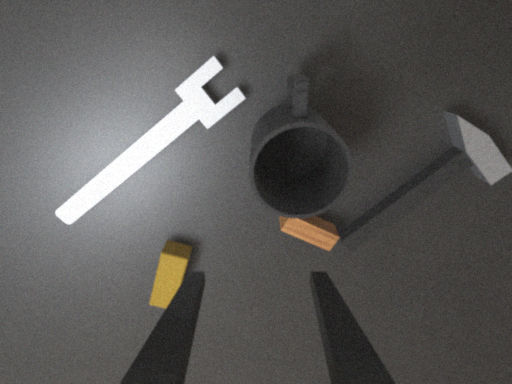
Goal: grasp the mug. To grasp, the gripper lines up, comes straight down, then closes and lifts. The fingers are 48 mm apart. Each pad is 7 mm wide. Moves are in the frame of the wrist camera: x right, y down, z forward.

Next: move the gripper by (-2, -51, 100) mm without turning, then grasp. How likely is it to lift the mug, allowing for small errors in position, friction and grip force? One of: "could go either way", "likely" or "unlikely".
could go either way

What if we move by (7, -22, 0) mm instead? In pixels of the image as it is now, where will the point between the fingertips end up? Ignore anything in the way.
(273, 227)

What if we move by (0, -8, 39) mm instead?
(257, 244)
